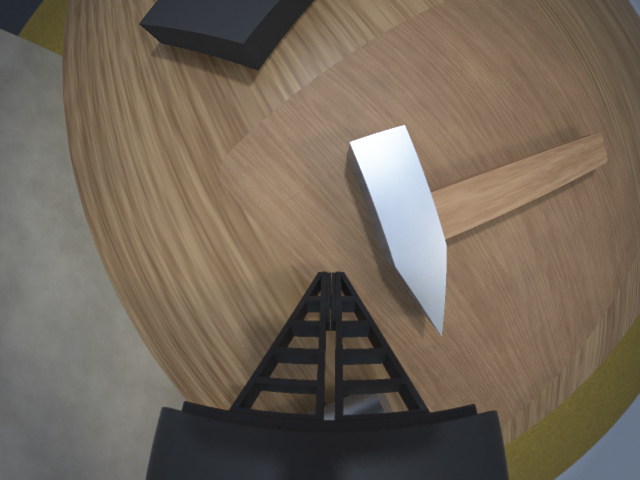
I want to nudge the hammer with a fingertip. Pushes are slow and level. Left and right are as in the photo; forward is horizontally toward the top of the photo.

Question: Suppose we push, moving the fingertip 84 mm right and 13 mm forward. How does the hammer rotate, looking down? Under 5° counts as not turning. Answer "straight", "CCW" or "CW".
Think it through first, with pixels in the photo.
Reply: The push goes from [331, 278] to [475, 252].
In the photo, it goes mostly right.
The center of mass is at [421, 213].
The push's line passes below the center of mass.
Pushing right, below the center of mass, turns it counterclockwise.
Answer: CCW

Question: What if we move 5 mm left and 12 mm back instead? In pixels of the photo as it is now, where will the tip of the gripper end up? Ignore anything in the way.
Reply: [321, 298]

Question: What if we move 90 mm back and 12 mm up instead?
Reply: [328, 418]
